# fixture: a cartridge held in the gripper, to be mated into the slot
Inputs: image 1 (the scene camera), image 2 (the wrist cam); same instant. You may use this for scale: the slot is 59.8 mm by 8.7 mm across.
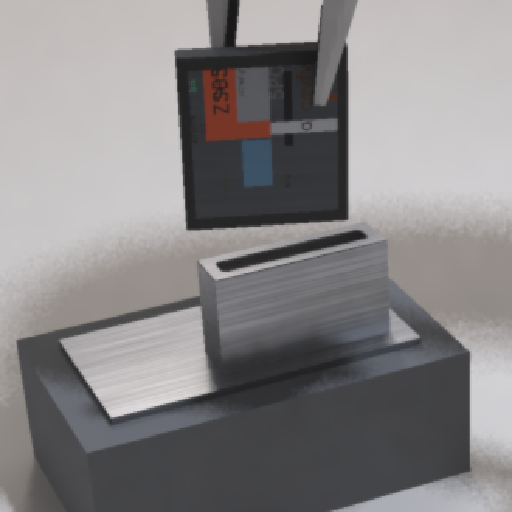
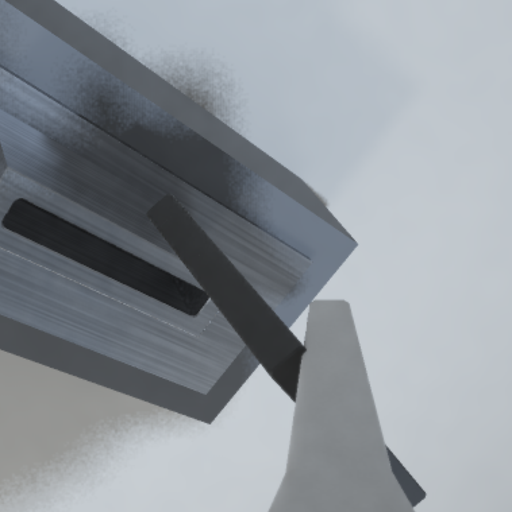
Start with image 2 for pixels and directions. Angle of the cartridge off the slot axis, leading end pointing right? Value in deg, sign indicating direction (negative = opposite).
-5

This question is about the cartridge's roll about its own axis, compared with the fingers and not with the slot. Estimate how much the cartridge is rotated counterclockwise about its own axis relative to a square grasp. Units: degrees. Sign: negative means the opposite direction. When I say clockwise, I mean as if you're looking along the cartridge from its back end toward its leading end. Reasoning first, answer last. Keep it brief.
Across its leading end, its midline runs from (216,294) to (239,274)
Square in the fingers, that would run from (214,288) to (242,280)
So it's rolled about 29° counterclockwise
Final answer: +29

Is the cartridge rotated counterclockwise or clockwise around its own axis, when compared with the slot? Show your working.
Across its leading end, its midline runs from (216,294) to (239,274)
Matched to the slot, that would run from (219,296) to (236,272)
So it's rolled about 18° clockwise
Final answer: clockwise

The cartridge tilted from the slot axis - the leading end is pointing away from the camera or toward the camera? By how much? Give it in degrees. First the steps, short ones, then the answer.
Leading end at (228,284)
30 mm back along its center line: (278,345)
If it were straight, that would be at (271,354)
The difference has a component of 4.6 px toward the camera
At about 3.25 px/mm, that's 4.6 / 3.25 = 1.4 mm
Its back end leans asin(1.4 / 30) = 3° that way, so its leading end points away from the camera
Final answer: away, 3°
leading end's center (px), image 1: (267,220)
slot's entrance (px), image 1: (292,250)
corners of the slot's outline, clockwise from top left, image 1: (214,262), (359,229), (368,237), (223,272)
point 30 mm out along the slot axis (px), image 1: (287,177)
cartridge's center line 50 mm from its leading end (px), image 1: (262,94)
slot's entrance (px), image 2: (116,264)
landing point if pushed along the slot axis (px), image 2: (200,239)
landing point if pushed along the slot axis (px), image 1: (271,277)

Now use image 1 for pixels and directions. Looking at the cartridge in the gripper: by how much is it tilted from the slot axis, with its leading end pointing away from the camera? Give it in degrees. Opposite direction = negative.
+5

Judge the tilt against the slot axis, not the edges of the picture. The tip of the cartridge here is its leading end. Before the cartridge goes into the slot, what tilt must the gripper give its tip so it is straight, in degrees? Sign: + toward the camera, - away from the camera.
+5°

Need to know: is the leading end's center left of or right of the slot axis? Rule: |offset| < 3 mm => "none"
left

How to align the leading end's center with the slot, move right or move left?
right
